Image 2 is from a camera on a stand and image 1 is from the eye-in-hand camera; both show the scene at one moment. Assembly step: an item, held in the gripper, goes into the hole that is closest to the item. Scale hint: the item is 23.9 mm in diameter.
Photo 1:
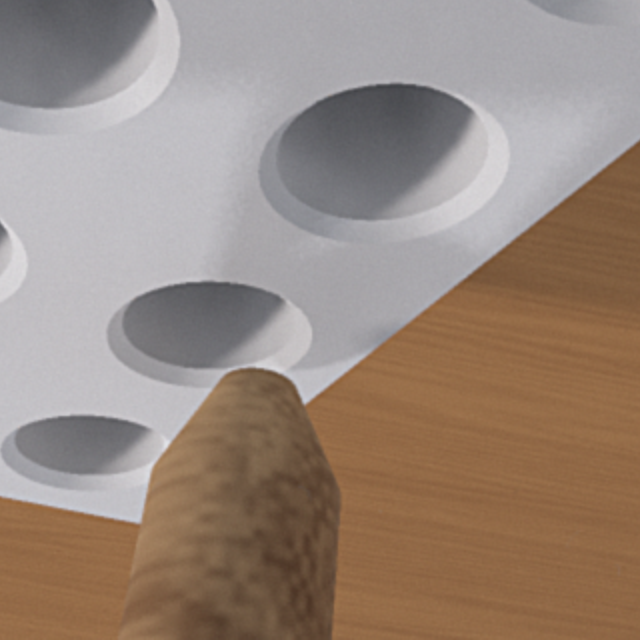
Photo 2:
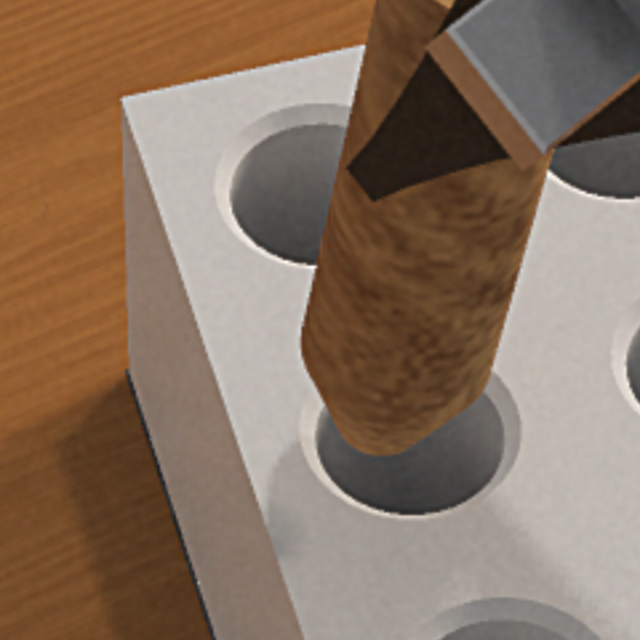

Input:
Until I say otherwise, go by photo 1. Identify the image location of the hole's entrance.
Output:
[209, 338]

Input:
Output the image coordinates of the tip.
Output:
[258, 389]

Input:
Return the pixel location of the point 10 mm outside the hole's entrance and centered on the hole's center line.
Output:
[208, 404]

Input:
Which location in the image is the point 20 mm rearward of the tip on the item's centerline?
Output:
[239, 533]

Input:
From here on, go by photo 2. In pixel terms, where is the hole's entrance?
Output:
[410, 428]

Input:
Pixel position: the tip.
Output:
[377, 423]

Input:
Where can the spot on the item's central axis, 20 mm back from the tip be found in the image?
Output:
[403, 321]

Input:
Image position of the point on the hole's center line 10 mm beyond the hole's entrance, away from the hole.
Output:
[413, 382]

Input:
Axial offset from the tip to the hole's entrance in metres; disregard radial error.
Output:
0.0080 m

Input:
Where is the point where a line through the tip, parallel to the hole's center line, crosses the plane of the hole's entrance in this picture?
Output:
[376, 459]

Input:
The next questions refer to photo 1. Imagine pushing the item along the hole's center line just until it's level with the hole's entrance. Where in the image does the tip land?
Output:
[257, 336]

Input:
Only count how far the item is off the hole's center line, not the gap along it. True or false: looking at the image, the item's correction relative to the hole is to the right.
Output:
False

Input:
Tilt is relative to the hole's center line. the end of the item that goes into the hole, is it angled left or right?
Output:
right

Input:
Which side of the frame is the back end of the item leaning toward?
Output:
Left

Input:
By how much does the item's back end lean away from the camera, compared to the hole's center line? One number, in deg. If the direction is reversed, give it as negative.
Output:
-2.8

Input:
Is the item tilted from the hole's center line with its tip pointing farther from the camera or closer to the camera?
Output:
Farther

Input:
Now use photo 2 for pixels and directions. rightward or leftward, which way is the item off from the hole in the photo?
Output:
leftward

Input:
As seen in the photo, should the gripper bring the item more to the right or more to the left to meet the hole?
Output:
It should bring it more to the right.

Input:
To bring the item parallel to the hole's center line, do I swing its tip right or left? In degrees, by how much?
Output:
7.2° right

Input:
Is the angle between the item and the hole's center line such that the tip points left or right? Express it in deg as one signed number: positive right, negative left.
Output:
-7.2

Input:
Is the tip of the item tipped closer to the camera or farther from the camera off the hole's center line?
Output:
Closer

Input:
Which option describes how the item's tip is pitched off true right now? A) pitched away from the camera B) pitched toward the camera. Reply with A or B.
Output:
B
